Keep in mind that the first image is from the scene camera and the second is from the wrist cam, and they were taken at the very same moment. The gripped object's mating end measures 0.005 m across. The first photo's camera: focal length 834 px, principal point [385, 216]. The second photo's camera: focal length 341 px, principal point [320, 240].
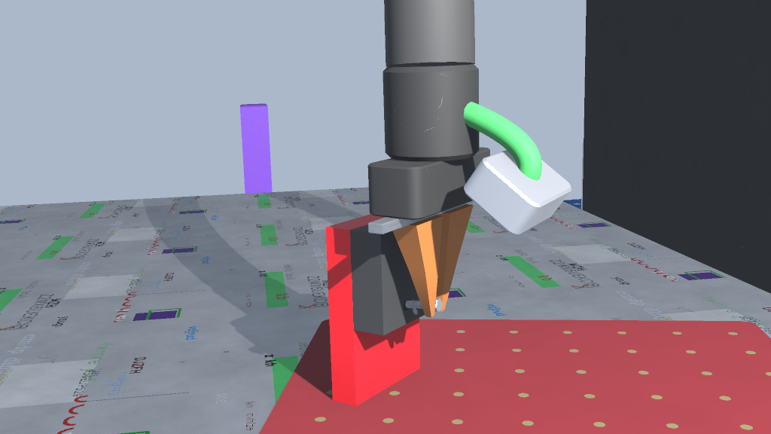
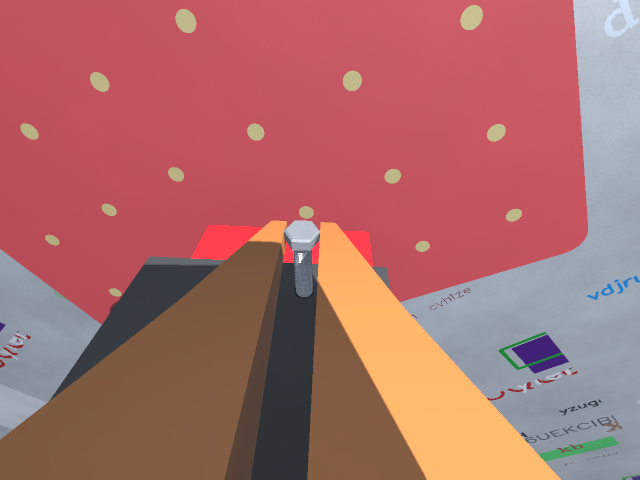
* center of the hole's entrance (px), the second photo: [304, 290]

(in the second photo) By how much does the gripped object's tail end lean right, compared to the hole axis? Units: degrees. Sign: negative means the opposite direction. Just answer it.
-1

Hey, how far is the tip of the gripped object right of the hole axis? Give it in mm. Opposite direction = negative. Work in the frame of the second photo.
+0.1

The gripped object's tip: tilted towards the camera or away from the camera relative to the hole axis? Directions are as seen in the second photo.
away
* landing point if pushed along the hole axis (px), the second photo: [304, 294]
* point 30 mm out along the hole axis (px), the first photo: [445, 312]
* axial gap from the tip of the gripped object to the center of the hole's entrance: 1.5 mm
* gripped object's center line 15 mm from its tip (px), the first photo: [427, 304]
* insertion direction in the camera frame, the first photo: [-0.83, -0.09, 0.56]
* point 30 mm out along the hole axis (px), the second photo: [303, 204]
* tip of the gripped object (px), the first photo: [407, 304]
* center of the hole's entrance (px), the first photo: [405, 306]
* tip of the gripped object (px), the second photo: [304, 290]

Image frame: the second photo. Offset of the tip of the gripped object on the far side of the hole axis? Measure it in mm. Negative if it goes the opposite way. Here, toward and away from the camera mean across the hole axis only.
-1.6

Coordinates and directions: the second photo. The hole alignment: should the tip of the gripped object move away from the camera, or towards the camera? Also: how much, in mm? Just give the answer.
1.6 mm away
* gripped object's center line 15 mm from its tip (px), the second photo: [302, 255]
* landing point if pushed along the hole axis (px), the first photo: [405, 303]
